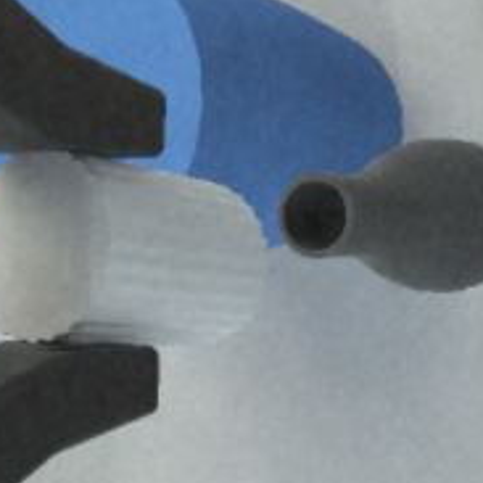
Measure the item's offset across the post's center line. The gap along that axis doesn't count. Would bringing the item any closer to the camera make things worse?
Yes
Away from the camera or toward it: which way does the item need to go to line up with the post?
away
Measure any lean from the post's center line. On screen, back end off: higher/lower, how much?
Higher, 6°
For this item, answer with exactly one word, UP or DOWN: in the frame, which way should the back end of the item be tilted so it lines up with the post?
DOWN
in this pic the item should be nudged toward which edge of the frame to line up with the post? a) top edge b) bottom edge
a
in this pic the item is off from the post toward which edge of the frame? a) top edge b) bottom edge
b
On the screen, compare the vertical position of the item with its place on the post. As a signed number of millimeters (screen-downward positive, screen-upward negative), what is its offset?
+5.6 mm
